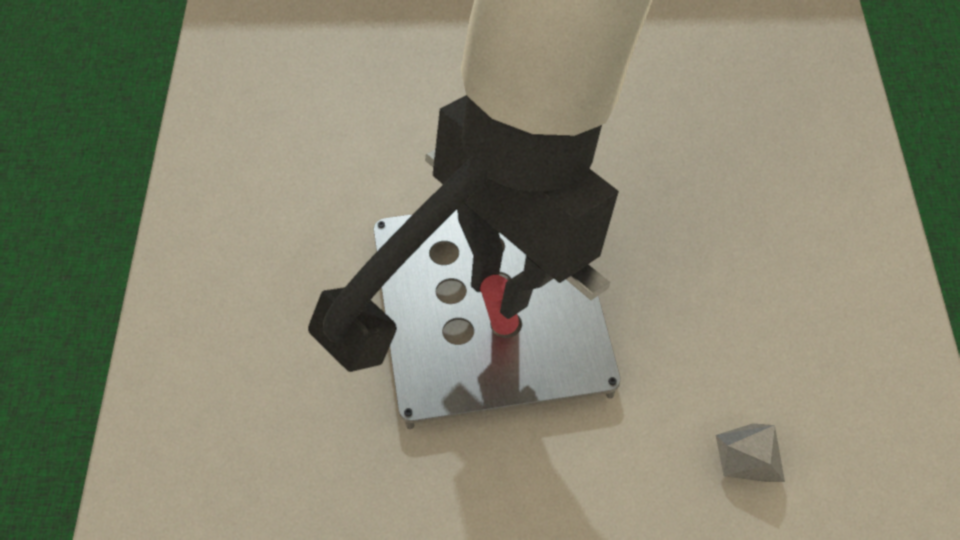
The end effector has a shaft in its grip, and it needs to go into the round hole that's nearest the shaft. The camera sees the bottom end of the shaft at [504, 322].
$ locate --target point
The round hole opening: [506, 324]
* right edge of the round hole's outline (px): [522, 324]
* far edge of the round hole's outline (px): [506, 310]
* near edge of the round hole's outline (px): [506, 337]
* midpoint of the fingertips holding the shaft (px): [499, 295]
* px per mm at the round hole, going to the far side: 1.4
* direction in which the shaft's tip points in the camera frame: [0.14, 0.45, 0.88]
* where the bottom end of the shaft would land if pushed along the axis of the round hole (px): [504, 325]
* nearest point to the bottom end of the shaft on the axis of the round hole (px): [506, 320]
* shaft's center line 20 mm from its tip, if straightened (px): [505, 304]
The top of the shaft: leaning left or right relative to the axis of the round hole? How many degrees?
7° left
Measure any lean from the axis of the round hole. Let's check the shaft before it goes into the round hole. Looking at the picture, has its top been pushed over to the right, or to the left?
Left
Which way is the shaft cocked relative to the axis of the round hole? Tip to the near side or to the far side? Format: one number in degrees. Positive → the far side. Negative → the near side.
8
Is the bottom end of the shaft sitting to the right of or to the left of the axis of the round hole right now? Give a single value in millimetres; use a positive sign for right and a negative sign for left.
-1
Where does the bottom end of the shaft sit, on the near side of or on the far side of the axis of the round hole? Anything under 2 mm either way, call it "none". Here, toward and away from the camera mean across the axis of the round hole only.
none
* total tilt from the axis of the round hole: 10°
